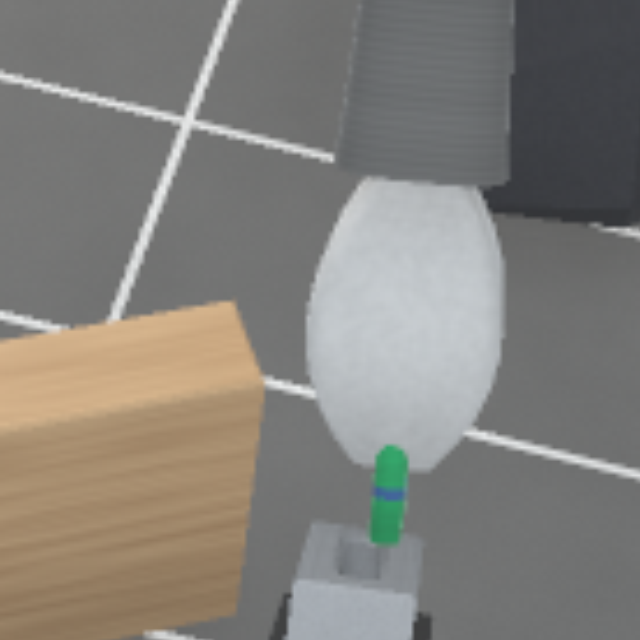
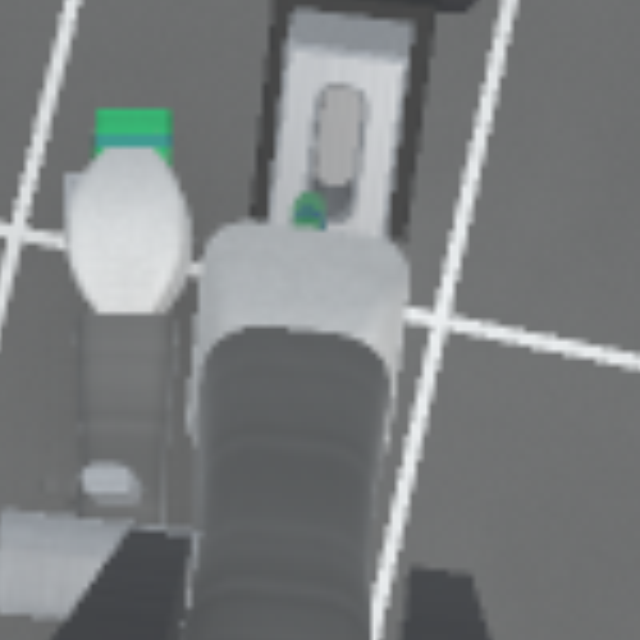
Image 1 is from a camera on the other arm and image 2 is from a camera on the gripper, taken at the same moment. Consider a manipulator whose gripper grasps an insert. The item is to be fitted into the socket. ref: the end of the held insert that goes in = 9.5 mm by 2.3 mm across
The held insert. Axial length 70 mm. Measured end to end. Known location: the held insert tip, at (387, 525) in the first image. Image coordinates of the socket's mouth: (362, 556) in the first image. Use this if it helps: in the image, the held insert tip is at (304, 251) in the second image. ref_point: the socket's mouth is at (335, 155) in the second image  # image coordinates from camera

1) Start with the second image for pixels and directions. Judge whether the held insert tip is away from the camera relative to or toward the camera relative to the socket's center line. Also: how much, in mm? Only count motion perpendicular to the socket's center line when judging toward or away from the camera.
Away, 7.5 mm

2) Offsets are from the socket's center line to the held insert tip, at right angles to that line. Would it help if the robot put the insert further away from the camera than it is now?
No

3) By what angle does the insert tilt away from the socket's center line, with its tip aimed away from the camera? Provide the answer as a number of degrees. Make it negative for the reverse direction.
4

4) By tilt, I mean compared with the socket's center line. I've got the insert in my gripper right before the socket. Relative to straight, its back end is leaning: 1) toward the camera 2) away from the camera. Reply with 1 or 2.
1

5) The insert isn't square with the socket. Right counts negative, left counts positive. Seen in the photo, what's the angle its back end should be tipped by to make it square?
2°

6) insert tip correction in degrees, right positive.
2

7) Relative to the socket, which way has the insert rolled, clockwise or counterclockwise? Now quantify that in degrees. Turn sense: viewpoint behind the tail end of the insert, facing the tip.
0°
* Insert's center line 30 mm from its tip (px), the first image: (427, 111)
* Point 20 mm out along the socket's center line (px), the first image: (401, 275)
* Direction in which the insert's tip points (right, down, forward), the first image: [-0.08, 0.91, 0.40]
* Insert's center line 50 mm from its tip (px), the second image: (277, 612)
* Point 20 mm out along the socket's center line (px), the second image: (313, 288)
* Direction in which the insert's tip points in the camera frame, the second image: [0.02, -0.42, 0.91]
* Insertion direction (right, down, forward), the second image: [0.07, -0.47, 0.88]
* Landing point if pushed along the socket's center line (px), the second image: (304, 248)
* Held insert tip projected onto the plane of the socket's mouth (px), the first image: (386, 531)

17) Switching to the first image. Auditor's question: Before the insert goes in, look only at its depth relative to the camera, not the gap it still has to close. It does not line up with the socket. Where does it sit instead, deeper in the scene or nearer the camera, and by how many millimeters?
Deeper in the scene, 7.5 mm

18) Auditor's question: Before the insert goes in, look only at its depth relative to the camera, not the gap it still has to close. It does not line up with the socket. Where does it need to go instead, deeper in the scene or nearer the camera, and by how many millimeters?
Nearer the camera, 7.5 mm
